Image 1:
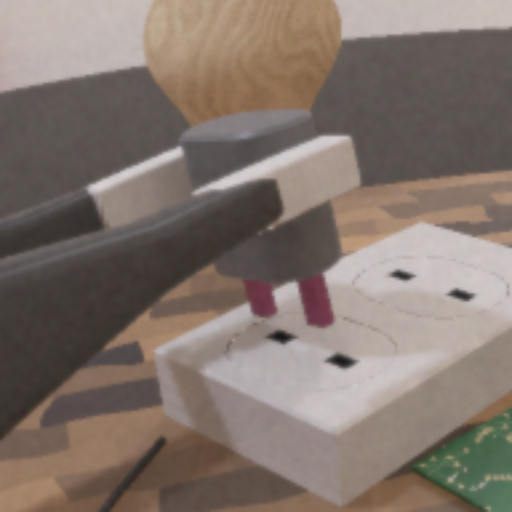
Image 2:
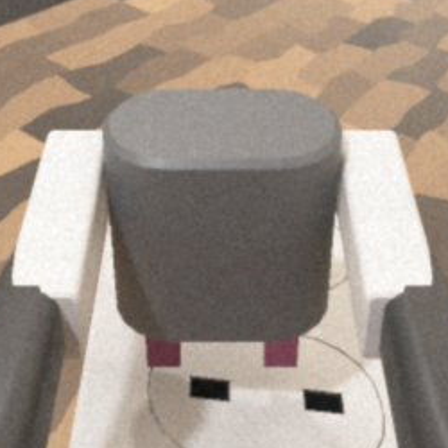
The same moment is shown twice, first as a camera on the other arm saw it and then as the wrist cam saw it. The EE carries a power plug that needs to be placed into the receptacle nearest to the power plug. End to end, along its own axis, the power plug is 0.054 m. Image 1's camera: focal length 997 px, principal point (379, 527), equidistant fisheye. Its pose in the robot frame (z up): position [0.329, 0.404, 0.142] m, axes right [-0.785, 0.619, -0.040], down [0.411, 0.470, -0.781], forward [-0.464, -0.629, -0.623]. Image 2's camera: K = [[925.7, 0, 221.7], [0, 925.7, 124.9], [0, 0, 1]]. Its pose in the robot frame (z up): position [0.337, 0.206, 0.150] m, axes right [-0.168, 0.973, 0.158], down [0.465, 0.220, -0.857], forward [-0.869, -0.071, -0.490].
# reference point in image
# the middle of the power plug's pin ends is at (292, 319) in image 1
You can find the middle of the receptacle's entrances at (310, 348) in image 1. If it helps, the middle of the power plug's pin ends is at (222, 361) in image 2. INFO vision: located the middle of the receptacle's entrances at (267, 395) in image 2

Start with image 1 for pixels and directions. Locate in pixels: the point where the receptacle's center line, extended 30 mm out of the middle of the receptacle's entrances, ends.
(301, 240)

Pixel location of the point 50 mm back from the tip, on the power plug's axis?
(246, 137)

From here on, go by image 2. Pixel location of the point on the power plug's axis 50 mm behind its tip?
(222, 143)

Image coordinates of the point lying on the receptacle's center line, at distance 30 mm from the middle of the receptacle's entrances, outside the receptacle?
(298, 272)

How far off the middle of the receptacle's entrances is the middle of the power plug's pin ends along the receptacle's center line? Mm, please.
4 mm

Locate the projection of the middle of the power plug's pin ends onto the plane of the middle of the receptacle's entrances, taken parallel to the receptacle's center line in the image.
(218, 377)

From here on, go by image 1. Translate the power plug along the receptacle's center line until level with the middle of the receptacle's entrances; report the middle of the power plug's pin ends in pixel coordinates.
(294, 334)

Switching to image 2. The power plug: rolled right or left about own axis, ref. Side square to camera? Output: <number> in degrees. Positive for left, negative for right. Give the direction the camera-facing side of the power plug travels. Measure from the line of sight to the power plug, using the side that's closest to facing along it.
0

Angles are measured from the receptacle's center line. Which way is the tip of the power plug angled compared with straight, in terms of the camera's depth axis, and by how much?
Away from the camera, 5°

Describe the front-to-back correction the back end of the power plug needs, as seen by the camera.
Leaning away from the camera

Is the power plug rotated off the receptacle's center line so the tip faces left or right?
right

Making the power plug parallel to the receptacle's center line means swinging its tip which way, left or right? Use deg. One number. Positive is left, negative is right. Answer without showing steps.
+8

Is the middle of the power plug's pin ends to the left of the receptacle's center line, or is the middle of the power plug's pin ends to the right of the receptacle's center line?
left

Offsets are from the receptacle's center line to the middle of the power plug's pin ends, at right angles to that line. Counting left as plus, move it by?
-10 mm
